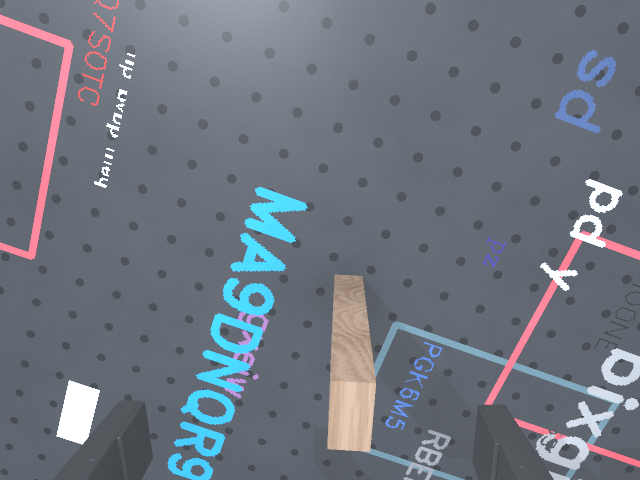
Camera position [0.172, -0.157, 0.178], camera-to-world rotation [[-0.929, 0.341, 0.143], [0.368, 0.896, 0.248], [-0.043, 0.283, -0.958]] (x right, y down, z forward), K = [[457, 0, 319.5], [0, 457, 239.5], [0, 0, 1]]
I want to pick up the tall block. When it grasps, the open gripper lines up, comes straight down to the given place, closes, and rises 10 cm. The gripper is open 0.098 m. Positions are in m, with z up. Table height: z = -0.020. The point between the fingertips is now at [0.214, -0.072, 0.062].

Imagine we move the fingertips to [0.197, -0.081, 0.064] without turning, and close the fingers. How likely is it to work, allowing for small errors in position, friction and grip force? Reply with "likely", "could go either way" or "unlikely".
could go either way

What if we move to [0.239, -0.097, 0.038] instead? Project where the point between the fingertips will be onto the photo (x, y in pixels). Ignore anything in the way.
[219, 346]
